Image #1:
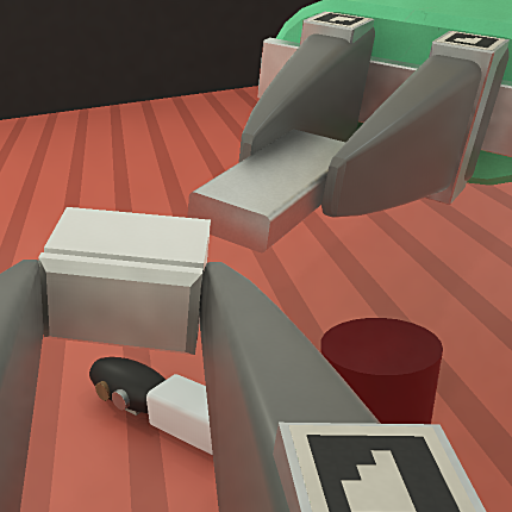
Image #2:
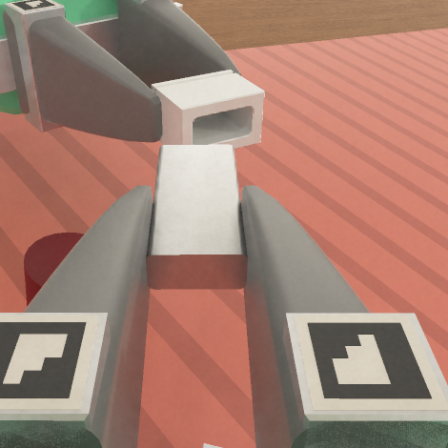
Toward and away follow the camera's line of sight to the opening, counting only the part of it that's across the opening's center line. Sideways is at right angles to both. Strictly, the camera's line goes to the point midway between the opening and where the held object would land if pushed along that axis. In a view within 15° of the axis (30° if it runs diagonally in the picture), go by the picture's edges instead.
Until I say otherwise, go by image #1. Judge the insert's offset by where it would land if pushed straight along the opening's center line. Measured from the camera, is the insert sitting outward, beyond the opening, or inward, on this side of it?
Inward
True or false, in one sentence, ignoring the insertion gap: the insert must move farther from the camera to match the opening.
True, it must move farther from the camera.
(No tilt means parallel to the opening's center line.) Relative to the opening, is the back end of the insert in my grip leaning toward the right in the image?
Yes
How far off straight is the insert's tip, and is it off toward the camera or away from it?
5°, away from the camera
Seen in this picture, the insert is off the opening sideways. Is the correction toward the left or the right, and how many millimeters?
Toward the left, 18 mm
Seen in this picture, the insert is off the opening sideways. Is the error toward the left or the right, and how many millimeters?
Toward the right, 18 mm
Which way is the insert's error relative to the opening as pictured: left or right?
Right
